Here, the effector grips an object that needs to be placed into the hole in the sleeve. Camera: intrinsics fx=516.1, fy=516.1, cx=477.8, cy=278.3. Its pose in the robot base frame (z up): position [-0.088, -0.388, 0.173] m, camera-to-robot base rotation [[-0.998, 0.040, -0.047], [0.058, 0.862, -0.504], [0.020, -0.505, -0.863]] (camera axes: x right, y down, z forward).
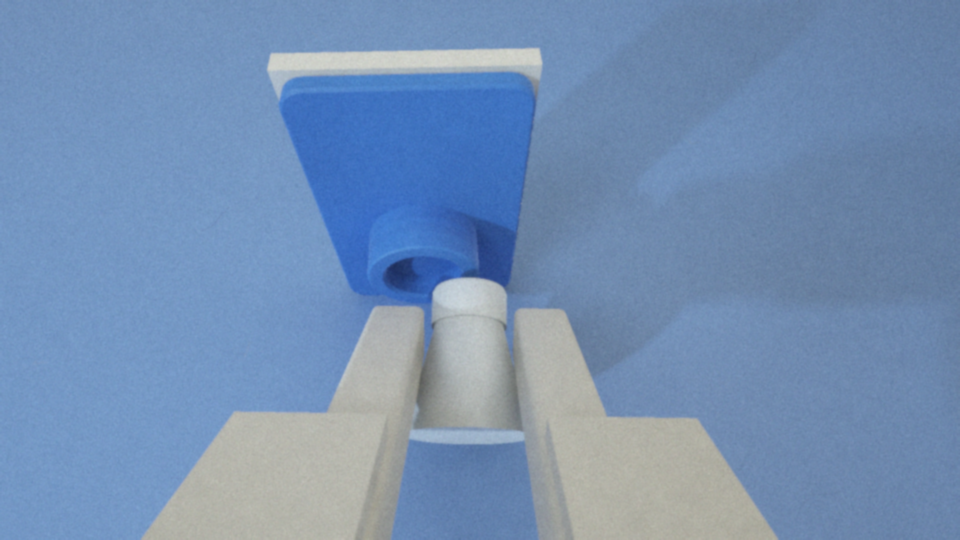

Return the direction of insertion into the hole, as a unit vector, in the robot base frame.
[0.00, -1.00, 0.00]
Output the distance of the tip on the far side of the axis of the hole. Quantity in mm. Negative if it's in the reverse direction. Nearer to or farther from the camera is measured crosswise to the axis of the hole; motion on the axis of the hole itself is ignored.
+1
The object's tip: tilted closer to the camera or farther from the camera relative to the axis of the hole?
closer
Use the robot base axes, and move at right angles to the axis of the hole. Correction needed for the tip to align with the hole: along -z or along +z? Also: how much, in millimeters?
1 mm +z
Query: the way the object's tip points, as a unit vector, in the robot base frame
[-0.07, -0.99, 0.11]
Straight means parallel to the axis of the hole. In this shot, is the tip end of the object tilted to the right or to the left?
It's tilted to the right.
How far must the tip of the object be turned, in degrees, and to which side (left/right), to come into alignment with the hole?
4 degrees, left
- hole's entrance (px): [424, 278]
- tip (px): [469, 292]
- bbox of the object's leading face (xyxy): [435, 277, 504, 304]
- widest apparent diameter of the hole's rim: 76 px
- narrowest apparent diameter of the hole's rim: 38 px
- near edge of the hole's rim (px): [421, 258]
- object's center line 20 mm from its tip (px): [468, 371]
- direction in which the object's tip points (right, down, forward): [0.01, -0.91, 0.41]
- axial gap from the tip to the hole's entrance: 4 mm
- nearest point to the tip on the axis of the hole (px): [424, 292]
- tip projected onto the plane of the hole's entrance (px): [468, 278]
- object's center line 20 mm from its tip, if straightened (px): [474, 368]
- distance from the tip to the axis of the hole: 11 mm
